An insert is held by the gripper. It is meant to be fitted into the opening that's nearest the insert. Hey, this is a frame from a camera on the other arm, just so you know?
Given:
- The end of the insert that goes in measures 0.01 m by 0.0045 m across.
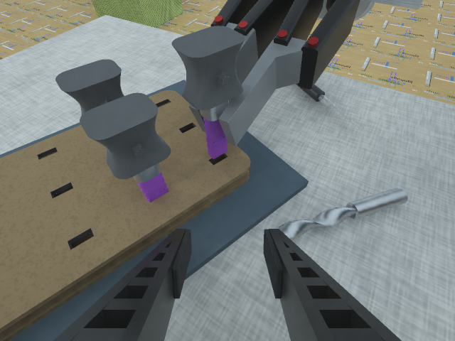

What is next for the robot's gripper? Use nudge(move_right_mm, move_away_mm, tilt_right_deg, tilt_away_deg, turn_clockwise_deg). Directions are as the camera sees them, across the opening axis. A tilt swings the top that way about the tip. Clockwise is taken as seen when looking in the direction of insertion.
nudge(-0.1, 0.1, 0, 0, 0)
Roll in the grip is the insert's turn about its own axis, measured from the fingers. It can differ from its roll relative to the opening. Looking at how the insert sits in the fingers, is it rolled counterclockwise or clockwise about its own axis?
clockwise
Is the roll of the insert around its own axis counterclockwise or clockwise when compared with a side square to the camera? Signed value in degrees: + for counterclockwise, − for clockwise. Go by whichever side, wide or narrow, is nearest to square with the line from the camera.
33
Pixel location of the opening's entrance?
[218, 158]
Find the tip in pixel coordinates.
[218, 153]
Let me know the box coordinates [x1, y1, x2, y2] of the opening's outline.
[208, 151, 228, 165]
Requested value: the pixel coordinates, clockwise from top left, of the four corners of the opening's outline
[208, 160], [223, 151], [228, 156], [213, 165]
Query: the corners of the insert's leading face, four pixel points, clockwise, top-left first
[208, 154], [222, 147], [227, 151], [213, 159]
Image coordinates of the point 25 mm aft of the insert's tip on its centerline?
[215, 118]
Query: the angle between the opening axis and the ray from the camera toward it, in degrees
41
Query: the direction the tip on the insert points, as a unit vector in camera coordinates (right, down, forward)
[0.02, 0.62, 0.79]
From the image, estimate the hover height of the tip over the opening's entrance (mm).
5
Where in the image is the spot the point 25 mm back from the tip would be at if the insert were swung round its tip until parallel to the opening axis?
[215, 118]
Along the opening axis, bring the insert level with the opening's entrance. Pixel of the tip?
[218, 158]
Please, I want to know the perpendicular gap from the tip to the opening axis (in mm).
0
